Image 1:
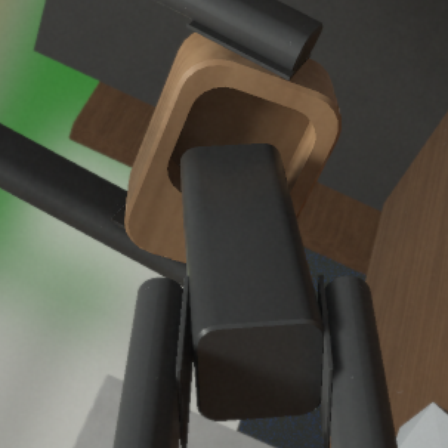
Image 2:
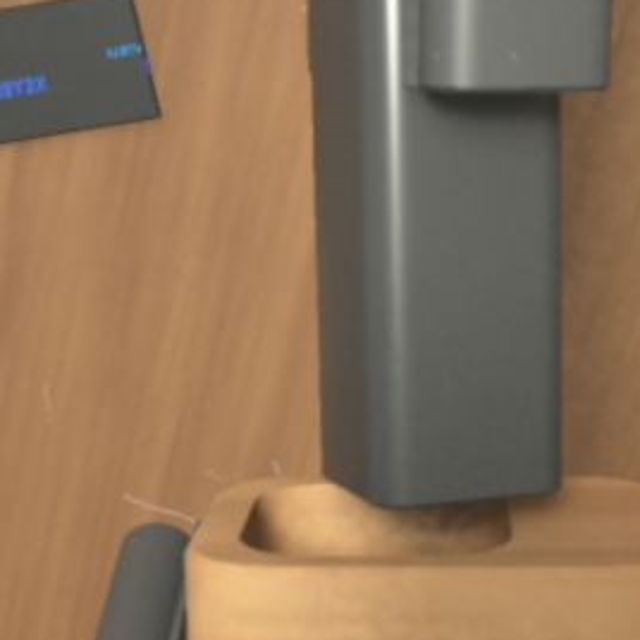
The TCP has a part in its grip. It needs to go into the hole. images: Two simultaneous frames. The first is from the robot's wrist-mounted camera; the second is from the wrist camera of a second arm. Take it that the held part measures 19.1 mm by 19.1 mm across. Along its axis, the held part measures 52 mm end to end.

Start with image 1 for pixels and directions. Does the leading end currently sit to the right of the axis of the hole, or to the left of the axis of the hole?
left
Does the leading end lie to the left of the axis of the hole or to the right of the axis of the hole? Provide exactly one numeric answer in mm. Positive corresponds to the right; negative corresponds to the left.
-2
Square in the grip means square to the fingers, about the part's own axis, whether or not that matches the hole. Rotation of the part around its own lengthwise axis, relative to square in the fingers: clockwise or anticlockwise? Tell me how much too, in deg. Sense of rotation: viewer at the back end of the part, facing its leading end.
0 degrees
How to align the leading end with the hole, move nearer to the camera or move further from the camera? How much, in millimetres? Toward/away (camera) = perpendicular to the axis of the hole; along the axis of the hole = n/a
5 mm nearer
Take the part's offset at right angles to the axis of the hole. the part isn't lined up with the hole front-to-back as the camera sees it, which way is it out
back, away from the camera
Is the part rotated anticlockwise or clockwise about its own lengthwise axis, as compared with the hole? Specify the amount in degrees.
23 degrees anticlockwise
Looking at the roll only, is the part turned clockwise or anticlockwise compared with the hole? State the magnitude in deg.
23 degrees anticlockwise
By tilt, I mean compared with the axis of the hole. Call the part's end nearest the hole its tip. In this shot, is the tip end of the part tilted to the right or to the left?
It's tilted to the left.
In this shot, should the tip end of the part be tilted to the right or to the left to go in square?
It should be tilted to the right.
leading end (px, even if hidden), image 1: (231, 187)
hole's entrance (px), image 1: (241, 154)
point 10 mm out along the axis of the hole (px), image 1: (243, 181)
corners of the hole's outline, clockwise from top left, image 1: (203, 77), (326, 120), (275, 223), (158, 186)
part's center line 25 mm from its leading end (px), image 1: (243, 264)
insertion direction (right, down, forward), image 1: [-0.05, -0.54, 0.84]
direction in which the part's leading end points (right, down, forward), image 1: [-0.10, -0.55, 0.83]
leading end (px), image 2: (439, 484)
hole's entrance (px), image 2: (378, 517)
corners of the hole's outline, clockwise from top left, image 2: (261, 484), (504, 484), (515, 555), (230, 555)
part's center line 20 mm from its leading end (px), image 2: (436, 271)
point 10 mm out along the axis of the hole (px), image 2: (377, 413)
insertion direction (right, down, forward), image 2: [0.00, 0.98, 0.19]
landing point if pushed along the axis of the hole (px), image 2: (439, 516)
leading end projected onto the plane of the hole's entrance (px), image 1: (230, 178)
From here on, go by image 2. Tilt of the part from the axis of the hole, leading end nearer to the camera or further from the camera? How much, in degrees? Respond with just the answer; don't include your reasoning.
3 degrees nearer
